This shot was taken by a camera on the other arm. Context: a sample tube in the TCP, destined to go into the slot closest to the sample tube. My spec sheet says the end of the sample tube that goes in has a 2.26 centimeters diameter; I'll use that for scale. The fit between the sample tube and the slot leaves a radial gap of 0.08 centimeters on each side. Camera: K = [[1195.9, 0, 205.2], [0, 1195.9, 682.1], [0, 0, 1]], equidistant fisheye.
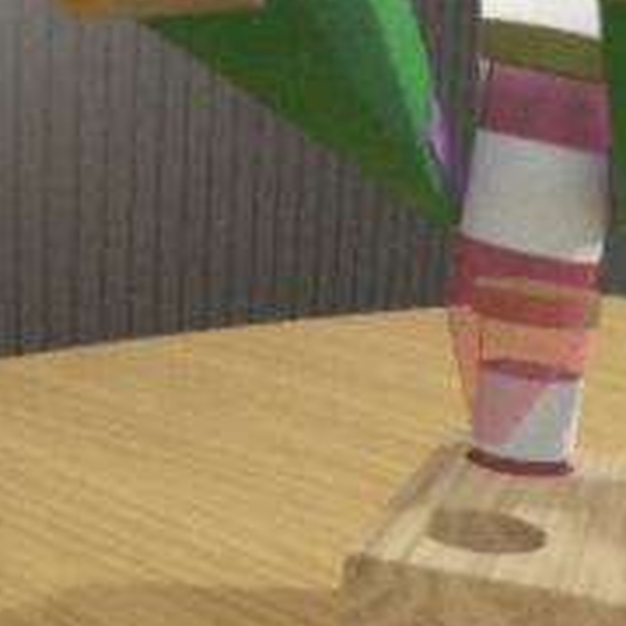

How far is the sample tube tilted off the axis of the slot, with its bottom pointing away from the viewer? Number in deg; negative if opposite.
2

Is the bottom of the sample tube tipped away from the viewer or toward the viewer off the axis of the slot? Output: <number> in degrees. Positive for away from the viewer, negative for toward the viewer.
2

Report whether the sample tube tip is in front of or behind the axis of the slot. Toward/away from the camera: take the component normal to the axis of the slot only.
In front

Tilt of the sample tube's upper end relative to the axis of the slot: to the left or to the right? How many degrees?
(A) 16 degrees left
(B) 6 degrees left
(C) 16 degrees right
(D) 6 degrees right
D

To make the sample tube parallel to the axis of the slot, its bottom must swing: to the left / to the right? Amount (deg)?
6 degrees right

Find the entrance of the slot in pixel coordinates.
x=481, y=530

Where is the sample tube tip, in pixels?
x=488, y=439

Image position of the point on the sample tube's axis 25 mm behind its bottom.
x=518, y=296

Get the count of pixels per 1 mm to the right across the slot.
5.6

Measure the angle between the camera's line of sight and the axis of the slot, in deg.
72

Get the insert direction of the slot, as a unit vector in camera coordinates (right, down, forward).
[-0.03, 0.89, 0.45]

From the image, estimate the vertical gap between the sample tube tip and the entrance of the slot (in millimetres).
18

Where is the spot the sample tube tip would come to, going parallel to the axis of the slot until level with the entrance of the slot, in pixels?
x=476, y=539
